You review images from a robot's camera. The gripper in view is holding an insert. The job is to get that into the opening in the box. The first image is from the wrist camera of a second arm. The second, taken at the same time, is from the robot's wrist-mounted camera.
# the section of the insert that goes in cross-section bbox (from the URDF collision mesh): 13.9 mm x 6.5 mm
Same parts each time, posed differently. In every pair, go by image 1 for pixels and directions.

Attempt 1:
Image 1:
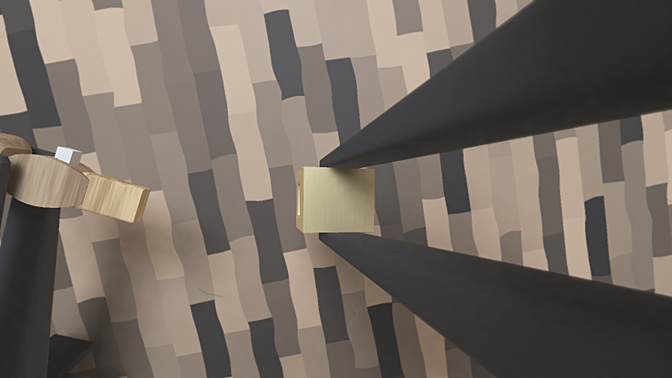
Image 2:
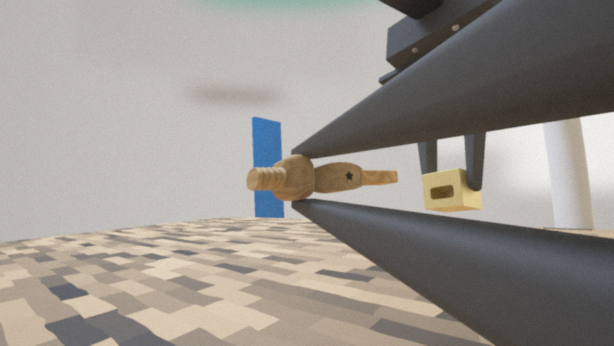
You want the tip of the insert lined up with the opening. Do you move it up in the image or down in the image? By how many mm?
Up, 2.7 mm
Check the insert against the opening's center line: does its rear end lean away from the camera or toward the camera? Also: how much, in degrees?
Away, 6°
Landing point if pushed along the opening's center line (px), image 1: [298, 206]
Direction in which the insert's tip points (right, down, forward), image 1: [0.95, 0.29, 0.12]

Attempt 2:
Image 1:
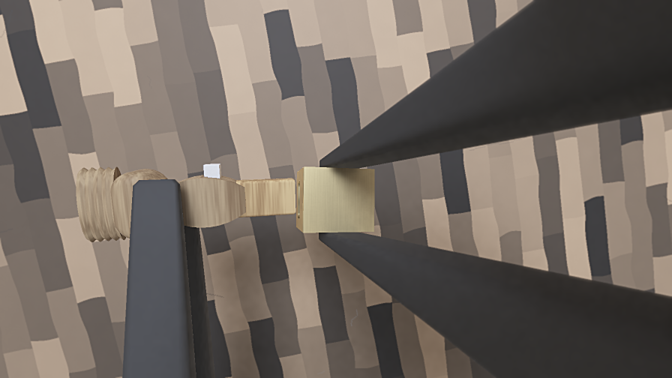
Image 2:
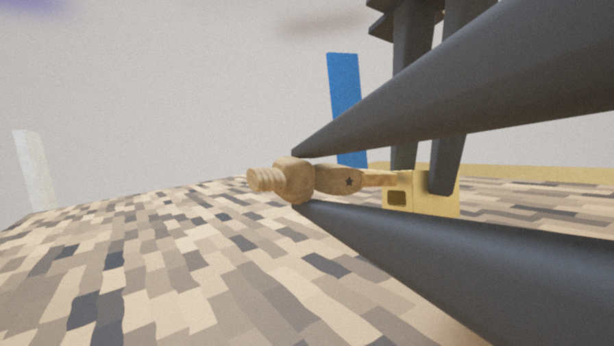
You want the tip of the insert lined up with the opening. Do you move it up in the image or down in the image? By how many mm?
Down, 1.7 mm
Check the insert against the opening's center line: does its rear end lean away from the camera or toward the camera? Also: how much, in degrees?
0°
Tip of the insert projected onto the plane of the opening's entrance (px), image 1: [301, 196]
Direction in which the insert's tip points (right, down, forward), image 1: [0.97, -0.04, 0.25]

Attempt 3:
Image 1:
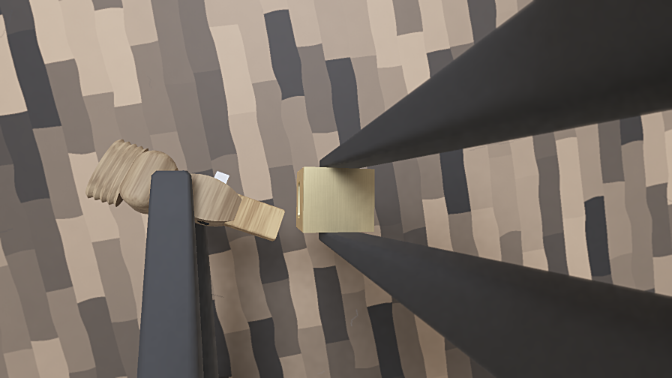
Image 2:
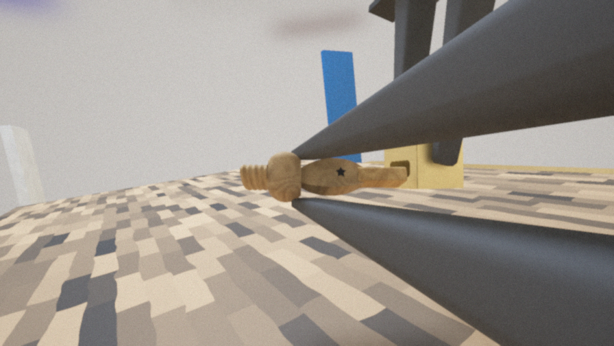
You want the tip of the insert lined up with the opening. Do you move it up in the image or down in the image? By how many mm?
Up, 11.3 mm
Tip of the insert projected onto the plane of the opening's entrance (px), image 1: [297, 225]
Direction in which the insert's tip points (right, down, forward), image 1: [0.91, 0.35, 0.23]

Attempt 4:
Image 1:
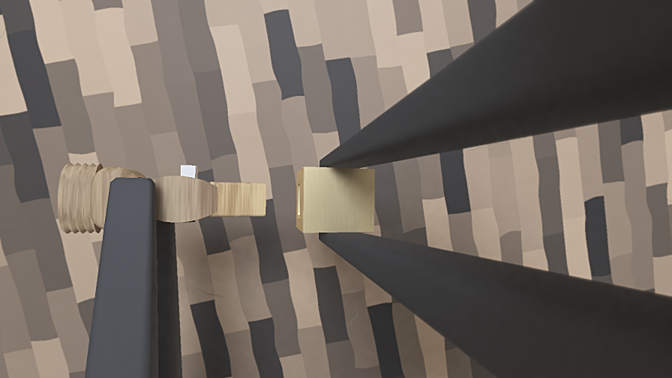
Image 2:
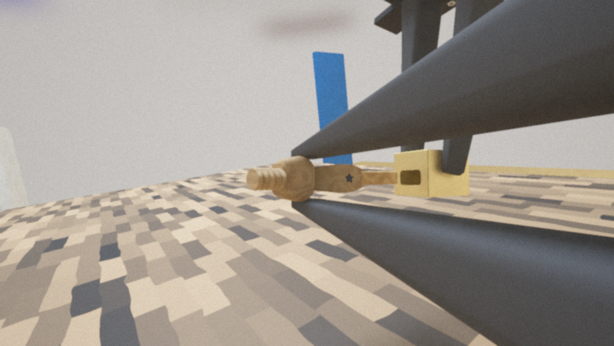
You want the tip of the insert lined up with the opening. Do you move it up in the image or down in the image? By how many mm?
0.0 mm
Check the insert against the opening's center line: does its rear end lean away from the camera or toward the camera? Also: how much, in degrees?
0°
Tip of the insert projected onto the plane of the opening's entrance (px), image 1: [298, 200]
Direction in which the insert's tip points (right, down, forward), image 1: [0.97, 0.02, 0.24]

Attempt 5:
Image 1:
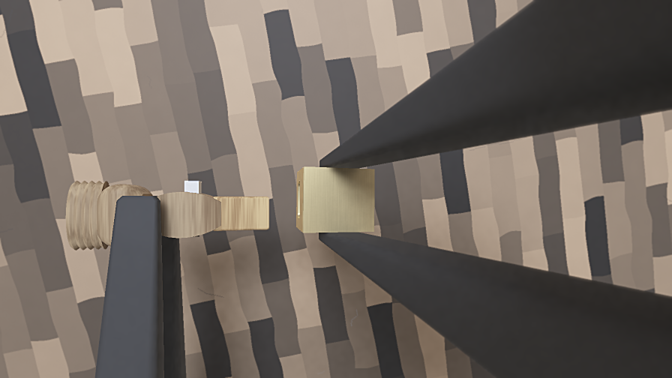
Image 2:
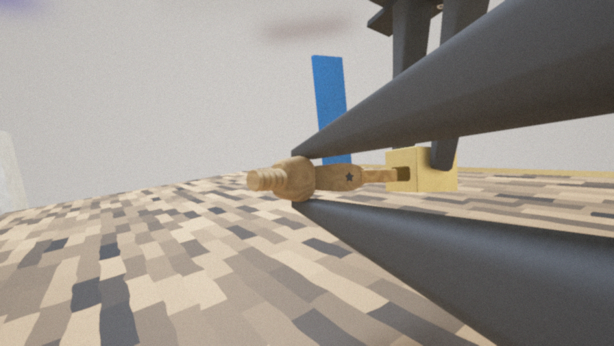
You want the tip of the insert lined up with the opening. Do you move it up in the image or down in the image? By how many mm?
Up, 5.5 mm
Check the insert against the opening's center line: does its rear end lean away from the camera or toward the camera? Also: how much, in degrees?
Away, 1°
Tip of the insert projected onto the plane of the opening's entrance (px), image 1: [298, 212]
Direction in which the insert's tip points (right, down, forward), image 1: [0.98, 0.00, 0.22]
